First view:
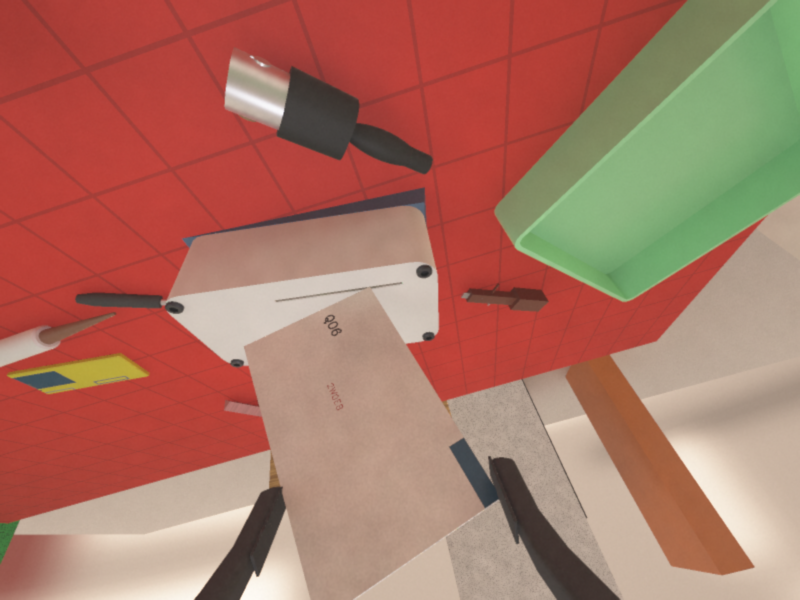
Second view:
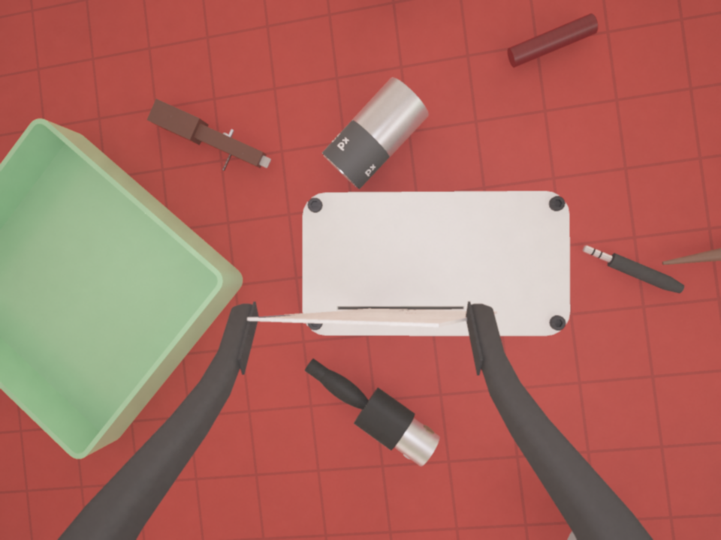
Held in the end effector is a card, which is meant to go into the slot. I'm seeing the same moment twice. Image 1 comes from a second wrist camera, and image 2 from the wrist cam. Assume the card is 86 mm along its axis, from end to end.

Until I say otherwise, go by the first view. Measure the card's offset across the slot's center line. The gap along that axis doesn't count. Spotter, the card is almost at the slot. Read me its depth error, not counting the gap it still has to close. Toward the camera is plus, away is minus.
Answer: -3 mm

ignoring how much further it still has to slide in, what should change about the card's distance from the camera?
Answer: make it closer

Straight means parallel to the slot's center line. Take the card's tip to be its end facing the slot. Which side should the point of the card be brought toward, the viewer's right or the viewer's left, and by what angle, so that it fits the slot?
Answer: The viewer's right, 22°

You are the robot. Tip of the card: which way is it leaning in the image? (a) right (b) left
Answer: b

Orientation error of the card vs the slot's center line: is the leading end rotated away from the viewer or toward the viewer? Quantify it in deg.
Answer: Away, 5°
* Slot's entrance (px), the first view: (338,292)
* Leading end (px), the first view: (309,315)
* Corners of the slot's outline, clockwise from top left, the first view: (277,300), (399,282), (400,284), (278,302)
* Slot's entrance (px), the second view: (400,308)
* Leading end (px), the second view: (429,311)
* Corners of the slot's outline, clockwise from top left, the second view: (339,306), (461,306), (461,309), (339,309)
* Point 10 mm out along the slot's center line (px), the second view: (401,309)
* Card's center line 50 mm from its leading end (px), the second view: (385,316)
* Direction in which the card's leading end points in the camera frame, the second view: [0.41, 0.04, 0.91]
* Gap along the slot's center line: 10 mm
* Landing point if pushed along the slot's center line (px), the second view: (427,309)
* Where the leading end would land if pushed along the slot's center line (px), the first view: (311,295)
